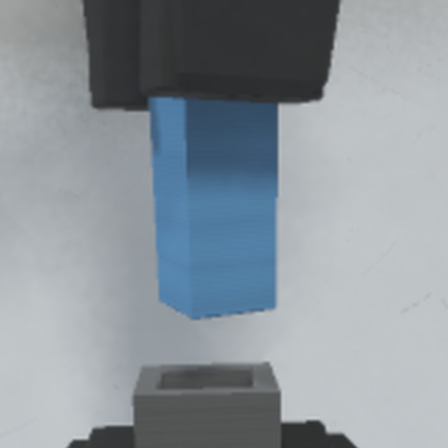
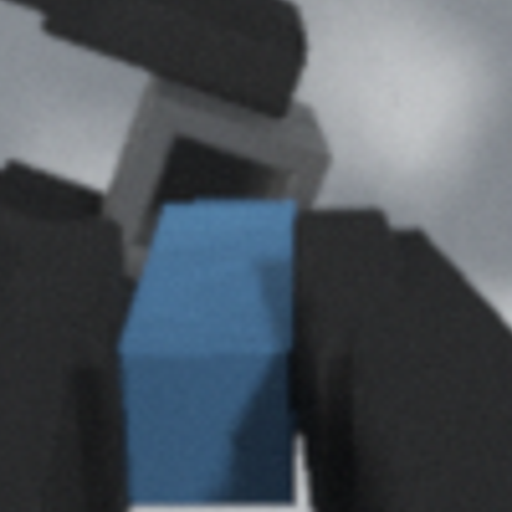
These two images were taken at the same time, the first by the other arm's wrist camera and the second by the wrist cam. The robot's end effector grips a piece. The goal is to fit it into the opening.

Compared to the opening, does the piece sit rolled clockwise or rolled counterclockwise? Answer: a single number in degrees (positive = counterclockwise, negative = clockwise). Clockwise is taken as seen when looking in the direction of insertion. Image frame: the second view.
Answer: 22.6
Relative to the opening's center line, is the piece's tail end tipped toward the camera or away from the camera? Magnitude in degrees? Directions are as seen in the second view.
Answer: toward, 2.5°
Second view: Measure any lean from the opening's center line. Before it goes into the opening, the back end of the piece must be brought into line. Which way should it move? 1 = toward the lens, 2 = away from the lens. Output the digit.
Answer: 2
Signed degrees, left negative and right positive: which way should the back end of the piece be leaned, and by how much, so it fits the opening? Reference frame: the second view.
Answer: +4.6°
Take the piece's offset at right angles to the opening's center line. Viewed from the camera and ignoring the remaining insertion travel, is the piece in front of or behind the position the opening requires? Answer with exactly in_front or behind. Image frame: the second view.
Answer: behind
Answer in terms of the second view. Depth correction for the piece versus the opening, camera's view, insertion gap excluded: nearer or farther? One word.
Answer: nearer
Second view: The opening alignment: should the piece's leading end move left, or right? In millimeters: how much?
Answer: left, 1 mm
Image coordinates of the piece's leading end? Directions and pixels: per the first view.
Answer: (216, 306)
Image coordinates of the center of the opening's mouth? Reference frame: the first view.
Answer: (206, 377)
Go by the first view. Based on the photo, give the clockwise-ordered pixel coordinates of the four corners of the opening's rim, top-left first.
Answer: (162, 369), (249, 367), (254, 386), (158, 389)
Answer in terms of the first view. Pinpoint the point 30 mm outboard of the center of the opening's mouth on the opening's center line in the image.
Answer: (199, 133)
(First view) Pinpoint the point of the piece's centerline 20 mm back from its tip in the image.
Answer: (212, 142)
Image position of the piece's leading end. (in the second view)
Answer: (231, 262)
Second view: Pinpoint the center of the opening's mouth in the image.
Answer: (213, 211)
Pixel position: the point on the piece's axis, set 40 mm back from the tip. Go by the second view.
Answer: (207, 430)
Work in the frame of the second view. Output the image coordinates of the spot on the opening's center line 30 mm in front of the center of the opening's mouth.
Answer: (225, 320)
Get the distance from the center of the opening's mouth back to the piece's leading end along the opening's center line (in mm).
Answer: 9 mm
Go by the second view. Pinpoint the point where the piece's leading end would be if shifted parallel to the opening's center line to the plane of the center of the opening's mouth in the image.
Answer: (228, 233)
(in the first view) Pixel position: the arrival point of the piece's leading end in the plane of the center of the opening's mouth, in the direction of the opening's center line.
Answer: (218, 373)
